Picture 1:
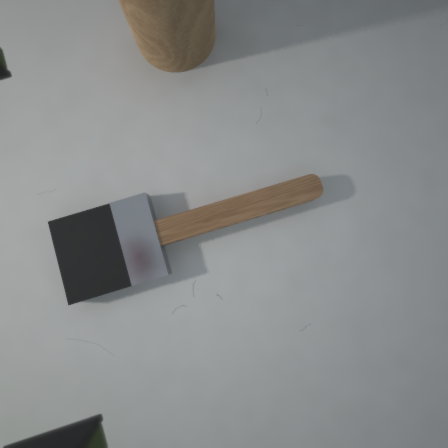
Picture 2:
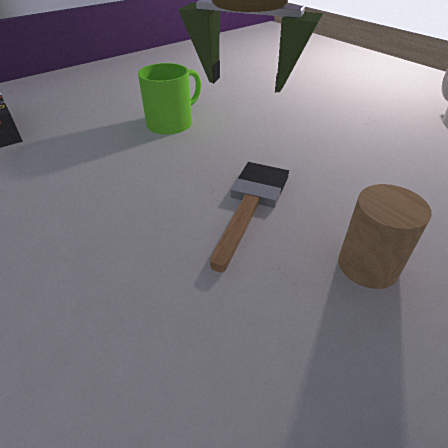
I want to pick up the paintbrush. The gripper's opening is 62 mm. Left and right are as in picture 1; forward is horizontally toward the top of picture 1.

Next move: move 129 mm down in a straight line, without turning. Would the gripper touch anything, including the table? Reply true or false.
false
